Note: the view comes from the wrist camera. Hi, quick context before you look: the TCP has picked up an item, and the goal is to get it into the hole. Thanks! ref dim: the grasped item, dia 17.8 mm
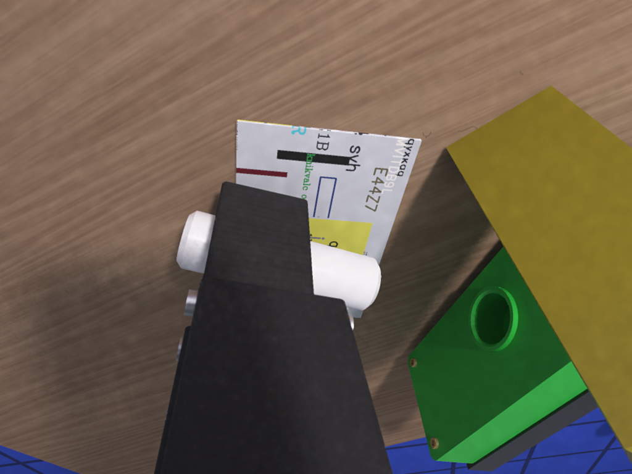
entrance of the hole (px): [489, 317]
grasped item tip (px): [371, 285]
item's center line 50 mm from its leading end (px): [222, 247]
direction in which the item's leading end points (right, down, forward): [0.94, 0.26, 0.23]
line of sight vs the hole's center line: 51°
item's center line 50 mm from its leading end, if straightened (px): [220, 255]
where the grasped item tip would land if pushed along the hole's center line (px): [484, 307]

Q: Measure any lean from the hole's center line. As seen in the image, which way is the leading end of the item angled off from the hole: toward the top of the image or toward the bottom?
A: bottom

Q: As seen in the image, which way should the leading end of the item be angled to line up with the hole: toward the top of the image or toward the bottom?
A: top

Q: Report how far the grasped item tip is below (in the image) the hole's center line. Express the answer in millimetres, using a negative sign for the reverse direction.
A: -3

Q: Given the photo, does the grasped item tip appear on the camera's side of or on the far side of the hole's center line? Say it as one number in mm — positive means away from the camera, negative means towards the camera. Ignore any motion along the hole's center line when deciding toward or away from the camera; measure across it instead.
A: 3

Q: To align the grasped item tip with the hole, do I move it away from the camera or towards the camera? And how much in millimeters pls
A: towards, 3 mm
